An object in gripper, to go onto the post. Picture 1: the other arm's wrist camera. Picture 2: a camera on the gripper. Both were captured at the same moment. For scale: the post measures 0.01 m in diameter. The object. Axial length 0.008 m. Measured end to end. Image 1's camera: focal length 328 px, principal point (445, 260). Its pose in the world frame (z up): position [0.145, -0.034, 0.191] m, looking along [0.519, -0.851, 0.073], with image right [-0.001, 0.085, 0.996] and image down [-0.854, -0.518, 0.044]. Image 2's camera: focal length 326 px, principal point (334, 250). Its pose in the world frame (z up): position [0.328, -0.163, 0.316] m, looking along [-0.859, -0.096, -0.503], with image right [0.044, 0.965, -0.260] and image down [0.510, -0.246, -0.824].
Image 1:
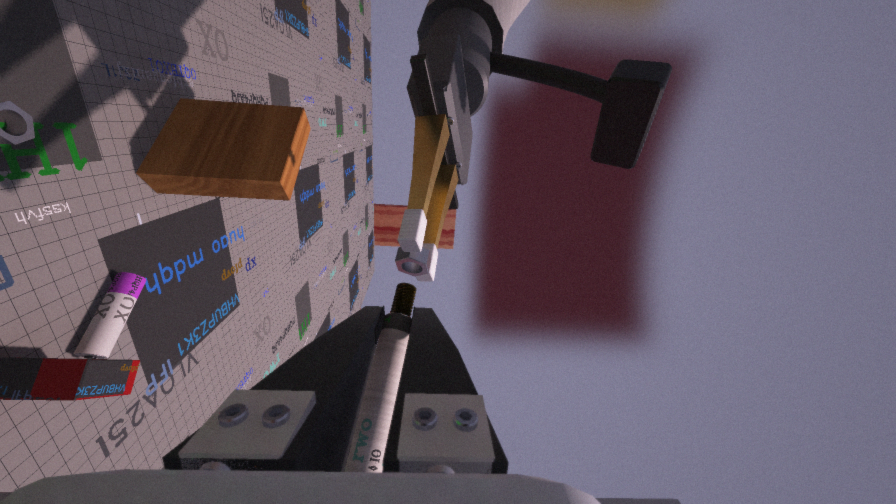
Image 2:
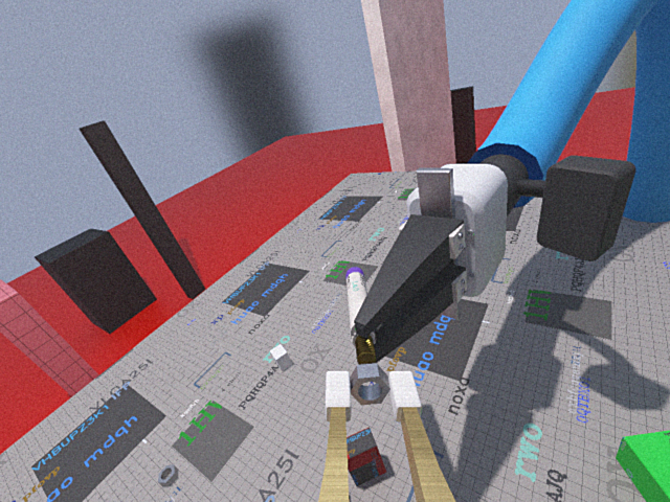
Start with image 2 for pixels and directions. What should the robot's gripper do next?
It's lined up and straight, so slide it straight on.
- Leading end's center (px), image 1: (411, 267)
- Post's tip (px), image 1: (406, 287)
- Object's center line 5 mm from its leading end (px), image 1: (413, 259)
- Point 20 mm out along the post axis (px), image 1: (415, 252)
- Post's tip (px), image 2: (366, 360)
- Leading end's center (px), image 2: (368, 377)
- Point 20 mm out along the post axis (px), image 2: (370, 391)
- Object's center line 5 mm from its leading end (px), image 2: (369, 385)
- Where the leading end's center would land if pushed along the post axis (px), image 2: (365, 360)
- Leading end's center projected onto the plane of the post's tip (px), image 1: (407, 287)
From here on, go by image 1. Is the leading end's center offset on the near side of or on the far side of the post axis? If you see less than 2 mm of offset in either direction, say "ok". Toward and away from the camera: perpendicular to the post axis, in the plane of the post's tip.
ok
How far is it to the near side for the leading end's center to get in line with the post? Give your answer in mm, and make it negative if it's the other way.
0.3
